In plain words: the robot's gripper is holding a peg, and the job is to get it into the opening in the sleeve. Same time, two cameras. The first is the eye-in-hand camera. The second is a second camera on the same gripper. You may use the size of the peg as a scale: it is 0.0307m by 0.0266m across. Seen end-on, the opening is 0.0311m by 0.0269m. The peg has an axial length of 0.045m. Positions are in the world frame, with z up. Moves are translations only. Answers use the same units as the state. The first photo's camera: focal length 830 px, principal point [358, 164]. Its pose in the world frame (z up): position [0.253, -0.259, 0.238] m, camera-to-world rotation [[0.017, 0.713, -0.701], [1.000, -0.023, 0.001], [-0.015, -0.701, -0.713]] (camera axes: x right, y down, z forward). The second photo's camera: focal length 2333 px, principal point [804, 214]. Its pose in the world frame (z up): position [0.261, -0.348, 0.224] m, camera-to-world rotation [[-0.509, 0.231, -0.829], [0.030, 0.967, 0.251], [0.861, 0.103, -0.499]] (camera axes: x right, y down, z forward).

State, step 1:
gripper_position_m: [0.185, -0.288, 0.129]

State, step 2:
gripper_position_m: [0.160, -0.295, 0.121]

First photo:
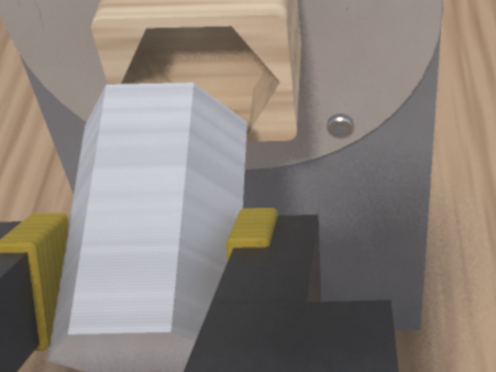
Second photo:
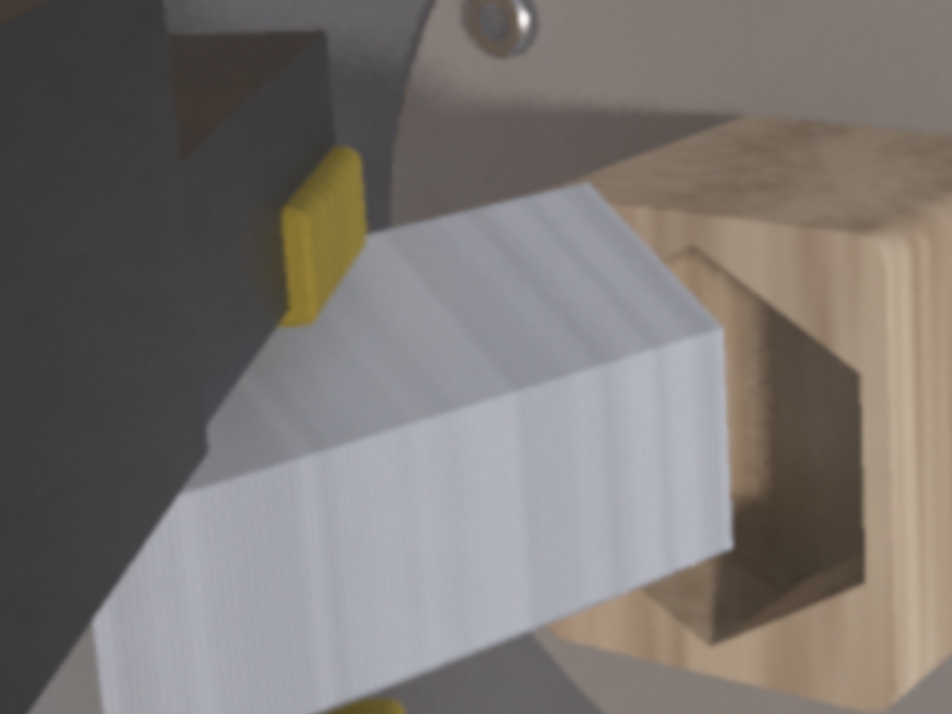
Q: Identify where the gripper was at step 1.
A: [0.185, -0.288, 0.129]
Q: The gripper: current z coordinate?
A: 0.121
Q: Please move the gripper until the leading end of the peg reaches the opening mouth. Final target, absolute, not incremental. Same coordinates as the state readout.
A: [0.152, -0.289, 0.124]
